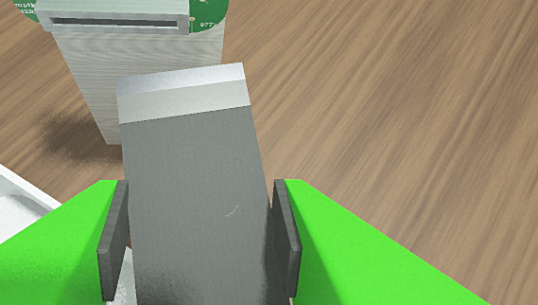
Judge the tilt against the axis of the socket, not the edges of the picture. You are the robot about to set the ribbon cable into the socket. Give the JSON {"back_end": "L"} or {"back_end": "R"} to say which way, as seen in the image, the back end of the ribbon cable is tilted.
{"back_end": "R"}
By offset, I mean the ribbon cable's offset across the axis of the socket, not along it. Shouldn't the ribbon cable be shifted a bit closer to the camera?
No
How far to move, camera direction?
3.9 mm away from the camera.
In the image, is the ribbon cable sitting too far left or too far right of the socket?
Right
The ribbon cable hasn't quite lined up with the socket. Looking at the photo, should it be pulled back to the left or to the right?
It should be pulled back to the left.
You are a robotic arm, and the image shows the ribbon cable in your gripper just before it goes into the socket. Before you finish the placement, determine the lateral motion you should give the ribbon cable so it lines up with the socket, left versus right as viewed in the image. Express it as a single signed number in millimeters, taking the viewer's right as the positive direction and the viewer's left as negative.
-15.3 mm
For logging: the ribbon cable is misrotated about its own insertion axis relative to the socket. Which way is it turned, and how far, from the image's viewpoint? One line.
clockwise 2 degrees
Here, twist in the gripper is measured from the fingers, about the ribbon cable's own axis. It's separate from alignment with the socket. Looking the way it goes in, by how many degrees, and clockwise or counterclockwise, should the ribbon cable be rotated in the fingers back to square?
It should be rotated 3° counterclockwise back to square.
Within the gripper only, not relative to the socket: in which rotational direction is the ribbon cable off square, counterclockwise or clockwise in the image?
Clockwise
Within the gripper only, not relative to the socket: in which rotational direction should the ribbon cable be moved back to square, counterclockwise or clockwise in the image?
Counterclockwise
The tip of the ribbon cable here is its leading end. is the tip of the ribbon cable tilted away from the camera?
no
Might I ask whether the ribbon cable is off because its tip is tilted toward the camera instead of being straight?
Yes
